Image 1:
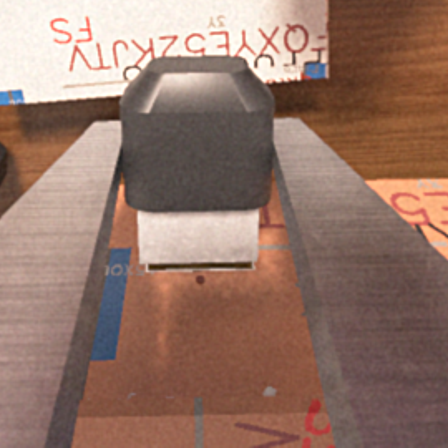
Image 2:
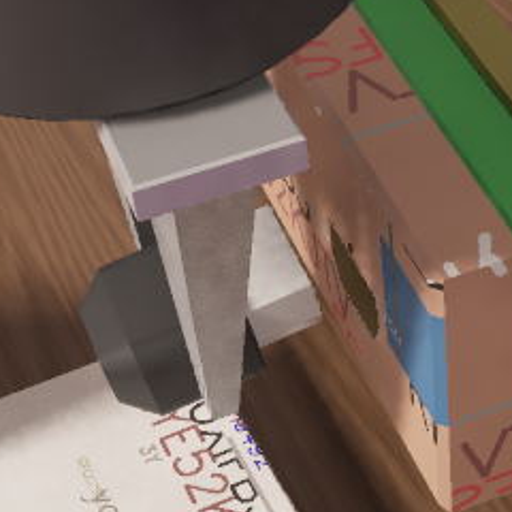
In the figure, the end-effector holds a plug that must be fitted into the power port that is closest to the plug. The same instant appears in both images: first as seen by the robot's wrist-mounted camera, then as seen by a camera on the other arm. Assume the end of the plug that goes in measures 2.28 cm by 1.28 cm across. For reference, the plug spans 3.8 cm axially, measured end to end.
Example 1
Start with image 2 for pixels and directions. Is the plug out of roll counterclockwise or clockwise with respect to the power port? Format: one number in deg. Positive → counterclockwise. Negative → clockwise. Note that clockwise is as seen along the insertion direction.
1
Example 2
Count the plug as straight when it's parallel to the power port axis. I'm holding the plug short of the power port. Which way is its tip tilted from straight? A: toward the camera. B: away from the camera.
A
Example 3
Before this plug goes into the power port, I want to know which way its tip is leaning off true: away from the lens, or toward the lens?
Toward the lens
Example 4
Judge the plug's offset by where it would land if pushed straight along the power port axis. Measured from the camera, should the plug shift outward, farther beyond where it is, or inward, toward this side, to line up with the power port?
Outward
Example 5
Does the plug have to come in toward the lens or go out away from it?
out
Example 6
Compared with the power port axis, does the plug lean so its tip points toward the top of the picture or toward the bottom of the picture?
up
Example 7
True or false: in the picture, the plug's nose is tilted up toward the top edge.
True
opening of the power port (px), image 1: (199,246)
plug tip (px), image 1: (197,242)
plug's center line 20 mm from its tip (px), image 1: (197,152)
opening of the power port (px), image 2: (354,285)
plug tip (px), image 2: (299,267)
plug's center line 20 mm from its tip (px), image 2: (195,313)
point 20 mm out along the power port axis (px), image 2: (251,318)
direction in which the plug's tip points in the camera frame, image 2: [0.91, -0.40, 0.08]
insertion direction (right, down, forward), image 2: [0.93, -0.31, 0.20]
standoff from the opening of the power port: 10.1 mm
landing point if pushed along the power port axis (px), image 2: (352,250)
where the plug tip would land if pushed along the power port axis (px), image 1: (198,278)
